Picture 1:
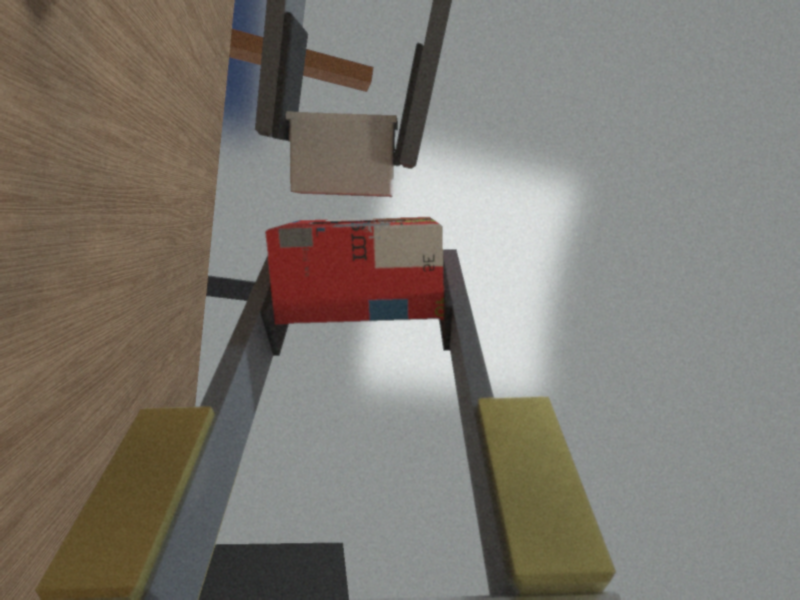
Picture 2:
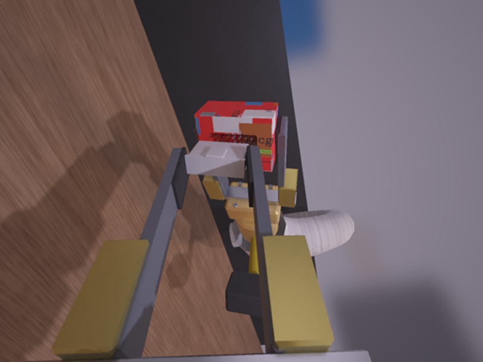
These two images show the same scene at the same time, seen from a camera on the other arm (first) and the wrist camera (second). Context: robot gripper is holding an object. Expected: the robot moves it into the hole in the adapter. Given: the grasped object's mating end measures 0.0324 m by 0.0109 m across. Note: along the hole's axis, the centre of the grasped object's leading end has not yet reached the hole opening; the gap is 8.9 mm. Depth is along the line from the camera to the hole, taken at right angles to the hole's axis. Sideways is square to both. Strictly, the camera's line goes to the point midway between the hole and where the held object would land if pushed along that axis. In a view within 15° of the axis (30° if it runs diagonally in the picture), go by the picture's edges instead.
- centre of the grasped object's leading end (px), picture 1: (343, 194)
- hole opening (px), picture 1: (356, 221)
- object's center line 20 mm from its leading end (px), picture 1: (344, 130)
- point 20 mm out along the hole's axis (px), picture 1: (353, 159)
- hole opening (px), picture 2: (232, 142)
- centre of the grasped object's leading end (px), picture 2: (223, 149)
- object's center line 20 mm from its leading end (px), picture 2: (216, 164)
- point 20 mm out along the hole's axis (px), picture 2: (224, 156)
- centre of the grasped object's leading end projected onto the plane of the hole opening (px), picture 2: (227, 143)
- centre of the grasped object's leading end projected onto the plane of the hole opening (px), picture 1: (344, 222)

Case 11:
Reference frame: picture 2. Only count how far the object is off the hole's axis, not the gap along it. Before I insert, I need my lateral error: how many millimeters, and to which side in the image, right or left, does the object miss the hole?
2.6 mm, left

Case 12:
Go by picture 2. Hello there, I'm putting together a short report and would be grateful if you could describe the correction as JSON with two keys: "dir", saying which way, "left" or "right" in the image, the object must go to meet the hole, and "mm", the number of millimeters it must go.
{"dir": "right", "mm": 2.6}

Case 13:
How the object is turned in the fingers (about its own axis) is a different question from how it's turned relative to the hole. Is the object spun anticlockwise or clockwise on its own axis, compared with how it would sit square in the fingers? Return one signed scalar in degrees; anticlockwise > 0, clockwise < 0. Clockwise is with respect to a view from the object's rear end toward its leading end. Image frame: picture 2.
-1

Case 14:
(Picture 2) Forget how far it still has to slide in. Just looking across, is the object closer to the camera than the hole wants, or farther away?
farther away

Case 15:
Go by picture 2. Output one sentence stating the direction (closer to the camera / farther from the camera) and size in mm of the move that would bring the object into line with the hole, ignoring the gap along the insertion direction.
Move it 3.1 mm closer to the camera.

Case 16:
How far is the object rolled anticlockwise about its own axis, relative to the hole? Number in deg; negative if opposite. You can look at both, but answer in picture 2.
-2

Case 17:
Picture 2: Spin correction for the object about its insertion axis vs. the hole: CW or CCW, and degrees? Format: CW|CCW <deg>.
CCW 2

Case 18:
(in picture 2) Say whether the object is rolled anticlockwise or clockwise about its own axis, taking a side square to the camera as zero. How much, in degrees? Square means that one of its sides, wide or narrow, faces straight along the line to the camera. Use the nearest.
anticlockwise, 26 degrees

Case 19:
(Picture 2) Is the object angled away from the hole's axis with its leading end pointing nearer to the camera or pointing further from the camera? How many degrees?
further, 5 degrees

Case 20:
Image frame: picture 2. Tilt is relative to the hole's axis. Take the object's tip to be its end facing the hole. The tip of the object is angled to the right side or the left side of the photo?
It is angled to the left side.
